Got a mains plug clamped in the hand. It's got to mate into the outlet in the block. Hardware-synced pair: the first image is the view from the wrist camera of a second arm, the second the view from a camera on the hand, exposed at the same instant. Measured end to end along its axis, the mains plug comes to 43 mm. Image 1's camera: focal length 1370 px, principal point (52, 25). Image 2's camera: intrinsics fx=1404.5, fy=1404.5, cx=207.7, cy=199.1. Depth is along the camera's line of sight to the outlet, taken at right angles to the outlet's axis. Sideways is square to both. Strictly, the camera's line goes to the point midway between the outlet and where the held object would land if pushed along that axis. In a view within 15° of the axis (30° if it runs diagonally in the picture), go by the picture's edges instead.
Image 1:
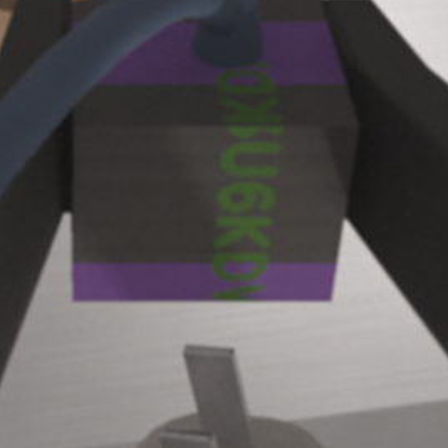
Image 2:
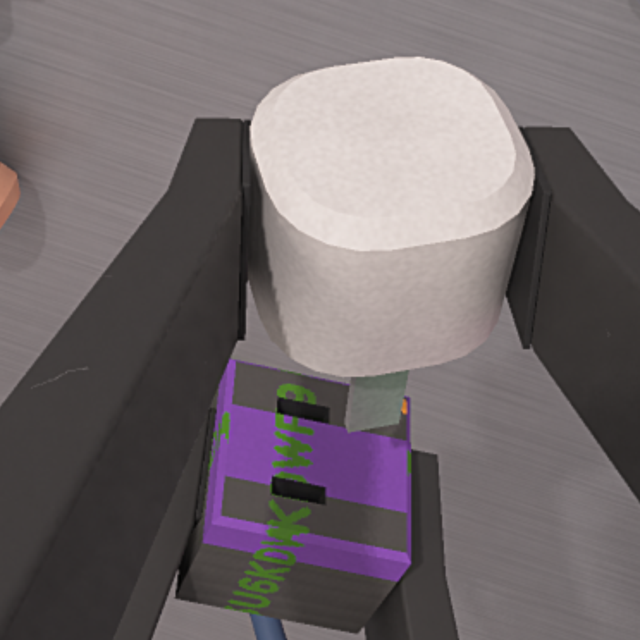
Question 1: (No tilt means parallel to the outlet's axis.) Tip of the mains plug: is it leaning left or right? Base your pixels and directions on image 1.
Left.

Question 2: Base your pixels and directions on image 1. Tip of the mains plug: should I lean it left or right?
Right.

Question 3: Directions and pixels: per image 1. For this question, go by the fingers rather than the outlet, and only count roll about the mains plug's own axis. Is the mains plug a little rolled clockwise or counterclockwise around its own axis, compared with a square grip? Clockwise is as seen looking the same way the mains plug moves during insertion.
counterclockwise

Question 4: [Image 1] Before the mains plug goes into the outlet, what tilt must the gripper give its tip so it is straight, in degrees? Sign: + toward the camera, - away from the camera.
-2°

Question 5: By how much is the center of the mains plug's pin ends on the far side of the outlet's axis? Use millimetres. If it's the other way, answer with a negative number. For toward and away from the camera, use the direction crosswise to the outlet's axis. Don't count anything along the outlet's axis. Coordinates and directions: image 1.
-3.6

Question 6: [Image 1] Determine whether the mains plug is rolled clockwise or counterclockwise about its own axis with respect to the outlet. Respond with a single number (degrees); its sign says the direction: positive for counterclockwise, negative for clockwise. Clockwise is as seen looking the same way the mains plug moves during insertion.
17
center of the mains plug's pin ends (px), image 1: (197, 389)
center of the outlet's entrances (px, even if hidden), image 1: (212, 223)
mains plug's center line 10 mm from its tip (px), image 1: (210, 442)
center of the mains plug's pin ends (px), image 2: (356, 381)
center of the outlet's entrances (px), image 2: (301, 449)
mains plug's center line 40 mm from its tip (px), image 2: (389, 155)
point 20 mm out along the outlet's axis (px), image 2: (344, 370)
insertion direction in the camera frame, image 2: [-0.23, 0.63, 0.74]
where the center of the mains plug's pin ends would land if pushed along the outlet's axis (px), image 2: (304, 473)
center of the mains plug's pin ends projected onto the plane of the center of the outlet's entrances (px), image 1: (209, 245)
